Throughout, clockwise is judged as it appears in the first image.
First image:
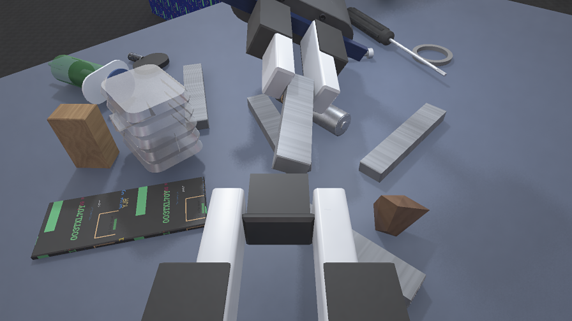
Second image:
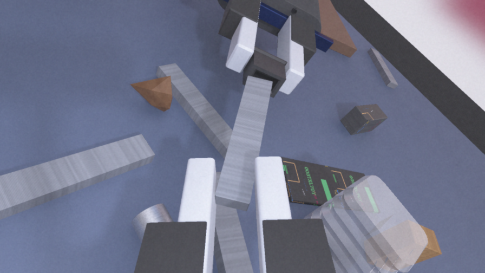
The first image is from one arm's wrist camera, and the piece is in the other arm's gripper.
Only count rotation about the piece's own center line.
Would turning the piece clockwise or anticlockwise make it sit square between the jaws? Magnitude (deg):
9° clockwise
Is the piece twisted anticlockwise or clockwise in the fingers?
anticlockwise
